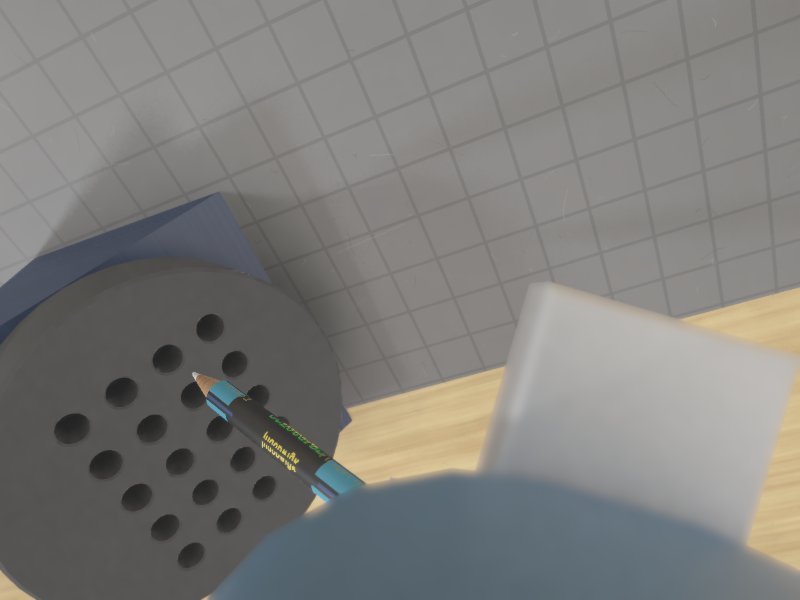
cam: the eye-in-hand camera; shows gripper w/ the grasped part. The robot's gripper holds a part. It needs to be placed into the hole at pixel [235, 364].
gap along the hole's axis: 15.0 mm
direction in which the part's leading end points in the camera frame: [-0.72, -0.31, 0.63]
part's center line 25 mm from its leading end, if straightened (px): [221, 394]
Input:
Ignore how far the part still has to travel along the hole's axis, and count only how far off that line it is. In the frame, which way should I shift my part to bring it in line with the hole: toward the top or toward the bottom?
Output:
bottom
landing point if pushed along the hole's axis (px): [178, 362]
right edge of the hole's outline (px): [248, 361]
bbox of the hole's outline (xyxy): [222, 351, 248, 377]
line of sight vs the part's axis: 38°
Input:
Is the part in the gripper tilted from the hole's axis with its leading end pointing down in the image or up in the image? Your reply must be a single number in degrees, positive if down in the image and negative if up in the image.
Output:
-8
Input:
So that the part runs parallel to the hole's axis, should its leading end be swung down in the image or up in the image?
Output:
down
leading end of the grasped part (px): [193, 373]
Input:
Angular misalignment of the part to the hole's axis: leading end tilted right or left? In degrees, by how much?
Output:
7° left
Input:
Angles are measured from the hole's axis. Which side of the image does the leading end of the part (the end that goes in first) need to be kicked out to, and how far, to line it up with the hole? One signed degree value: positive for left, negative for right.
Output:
-7°
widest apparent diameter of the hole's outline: 28 px
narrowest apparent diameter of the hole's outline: 24 px
